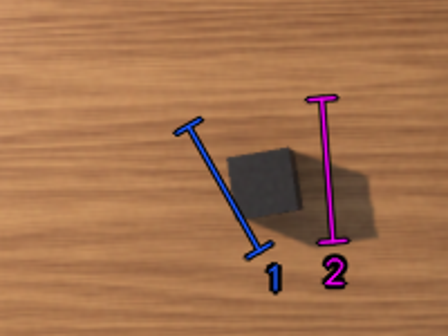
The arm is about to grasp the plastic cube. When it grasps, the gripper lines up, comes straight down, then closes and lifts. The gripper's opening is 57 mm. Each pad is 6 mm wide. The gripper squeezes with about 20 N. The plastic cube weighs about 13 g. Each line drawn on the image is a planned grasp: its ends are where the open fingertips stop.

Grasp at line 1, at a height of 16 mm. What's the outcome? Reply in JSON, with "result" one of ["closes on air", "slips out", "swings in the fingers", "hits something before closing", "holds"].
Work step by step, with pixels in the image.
Open fingertips: [188, 126] and [259, 250]
Way in: clear.
The fingers overlap it by 8 mm from their tips.
They meet a corner or a slope.
That's too steep for friction to hold.
Answer: {"result": "slips out"}
